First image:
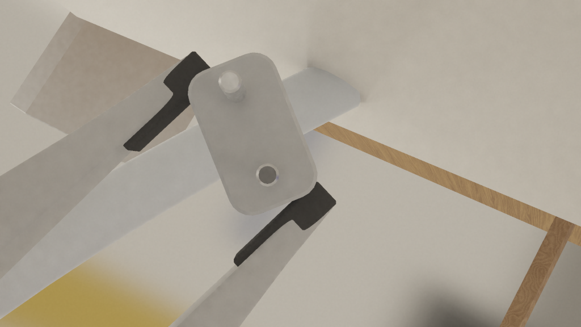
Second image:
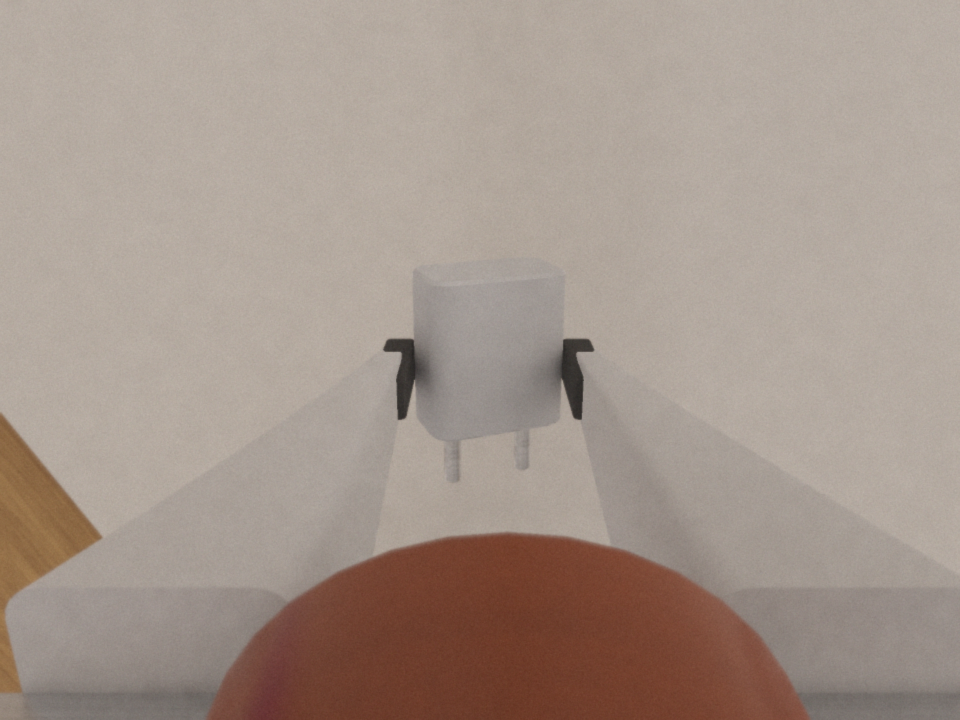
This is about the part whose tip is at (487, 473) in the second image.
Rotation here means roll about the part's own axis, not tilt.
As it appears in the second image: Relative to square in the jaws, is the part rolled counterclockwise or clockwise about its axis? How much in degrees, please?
counterclockwise, 21°
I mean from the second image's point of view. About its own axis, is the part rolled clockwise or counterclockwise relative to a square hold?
counterclockwise
